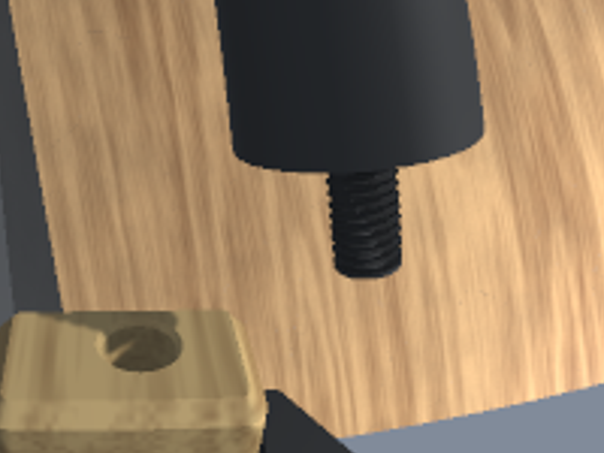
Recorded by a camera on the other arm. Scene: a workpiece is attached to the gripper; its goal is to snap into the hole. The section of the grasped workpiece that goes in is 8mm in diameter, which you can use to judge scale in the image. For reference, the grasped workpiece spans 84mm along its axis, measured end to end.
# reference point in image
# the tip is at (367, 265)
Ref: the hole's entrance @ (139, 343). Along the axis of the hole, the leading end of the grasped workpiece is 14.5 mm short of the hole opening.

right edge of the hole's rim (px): (176, 349)
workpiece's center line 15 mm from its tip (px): (357, 130)
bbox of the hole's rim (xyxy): [102, 321, 176, 367]
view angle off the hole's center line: 52°
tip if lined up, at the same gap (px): (142, 240)
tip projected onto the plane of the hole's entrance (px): (343, 368)
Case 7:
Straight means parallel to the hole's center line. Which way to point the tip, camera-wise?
Away from the camera.
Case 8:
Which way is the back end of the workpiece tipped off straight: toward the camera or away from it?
The back end is tipped away from the camera.
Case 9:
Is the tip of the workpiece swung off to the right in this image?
Yes.
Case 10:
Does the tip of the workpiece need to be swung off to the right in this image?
No.
